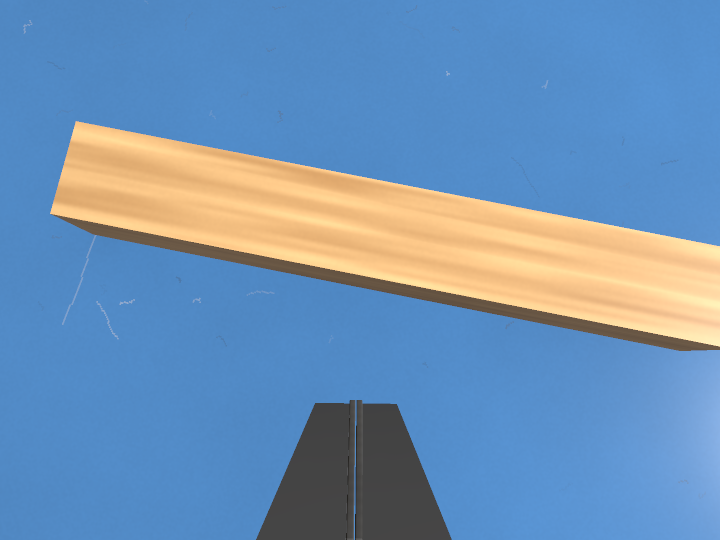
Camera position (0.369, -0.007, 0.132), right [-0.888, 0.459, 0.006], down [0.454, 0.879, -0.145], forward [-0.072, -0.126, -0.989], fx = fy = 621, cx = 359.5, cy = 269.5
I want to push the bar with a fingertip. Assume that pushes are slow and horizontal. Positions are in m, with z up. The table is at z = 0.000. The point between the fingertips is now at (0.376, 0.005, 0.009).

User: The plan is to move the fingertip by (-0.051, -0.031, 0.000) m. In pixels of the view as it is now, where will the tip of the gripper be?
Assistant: (506, 176)

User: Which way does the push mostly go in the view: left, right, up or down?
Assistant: up

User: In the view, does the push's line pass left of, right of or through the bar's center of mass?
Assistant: Right of it

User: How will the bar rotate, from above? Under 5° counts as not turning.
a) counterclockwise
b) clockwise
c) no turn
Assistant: a

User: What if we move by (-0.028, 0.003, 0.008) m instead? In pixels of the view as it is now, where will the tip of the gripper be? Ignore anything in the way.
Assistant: (502, 381)

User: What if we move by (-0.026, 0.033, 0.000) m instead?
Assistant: (558, 530)
